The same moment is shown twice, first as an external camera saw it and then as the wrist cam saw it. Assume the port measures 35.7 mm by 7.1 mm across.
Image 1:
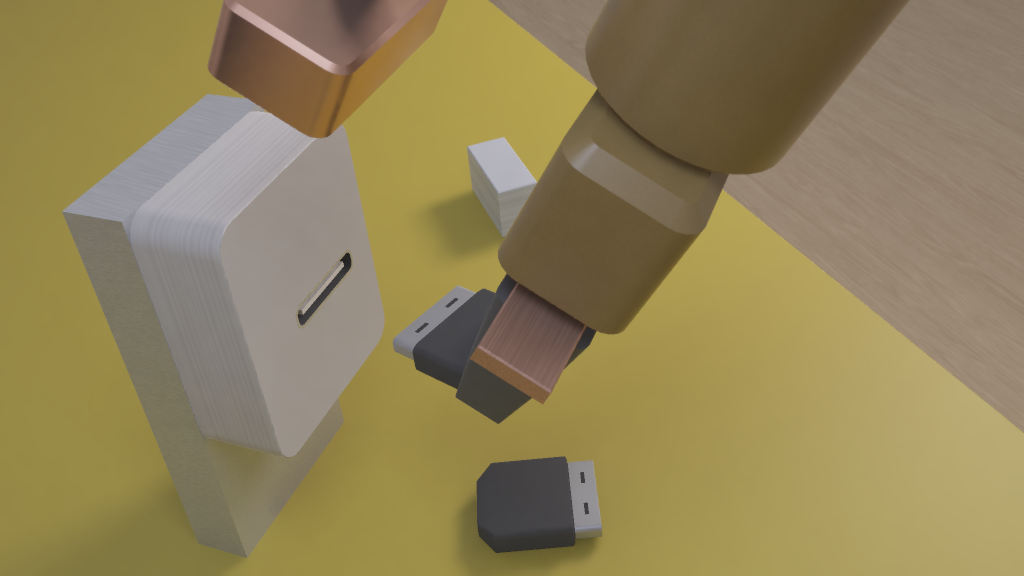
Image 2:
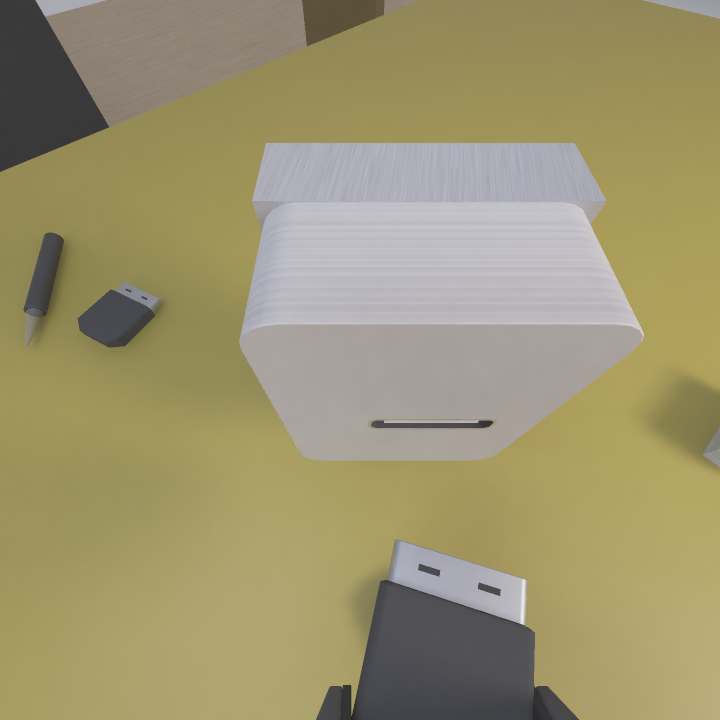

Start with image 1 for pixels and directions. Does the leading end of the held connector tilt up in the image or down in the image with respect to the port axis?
up

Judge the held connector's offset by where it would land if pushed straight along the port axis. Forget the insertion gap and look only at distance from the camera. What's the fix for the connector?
Move it toward the camera.

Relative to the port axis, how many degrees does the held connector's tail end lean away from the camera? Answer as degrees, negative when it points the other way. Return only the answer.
-12

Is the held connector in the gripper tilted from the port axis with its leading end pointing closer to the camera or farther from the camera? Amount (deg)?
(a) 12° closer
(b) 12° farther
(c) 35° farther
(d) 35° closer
b
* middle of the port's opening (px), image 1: [325, 287]
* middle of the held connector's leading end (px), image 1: [427, 317]
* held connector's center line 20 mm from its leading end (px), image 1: [473, 337]
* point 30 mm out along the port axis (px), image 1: [404, 302]
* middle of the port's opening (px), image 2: [431, 424]
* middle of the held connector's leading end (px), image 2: [458, 558]
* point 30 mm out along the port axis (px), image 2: [443, 538]
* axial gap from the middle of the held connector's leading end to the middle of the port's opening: 3.45 cm
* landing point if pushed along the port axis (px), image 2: [443, 434]
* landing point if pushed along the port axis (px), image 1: [338, 300]
